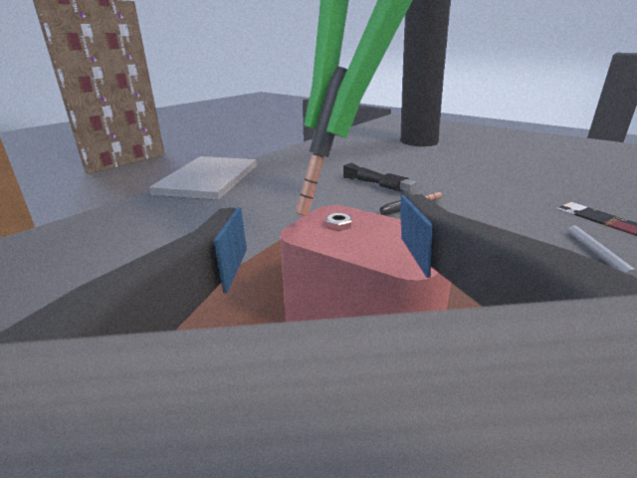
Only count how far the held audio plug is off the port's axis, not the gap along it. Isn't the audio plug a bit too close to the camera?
Yes
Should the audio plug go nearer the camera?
No
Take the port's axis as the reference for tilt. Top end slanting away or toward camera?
away
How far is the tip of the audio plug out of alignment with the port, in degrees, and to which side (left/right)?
17 degrees, left
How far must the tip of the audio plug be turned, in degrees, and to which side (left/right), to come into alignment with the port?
17 degrees, right
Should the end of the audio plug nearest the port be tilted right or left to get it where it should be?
right
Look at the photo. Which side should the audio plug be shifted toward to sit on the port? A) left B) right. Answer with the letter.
B
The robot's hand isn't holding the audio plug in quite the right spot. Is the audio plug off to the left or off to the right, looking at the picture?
It's off to the left.
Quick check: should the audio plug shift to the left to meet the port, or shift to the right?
It should shift to the right.
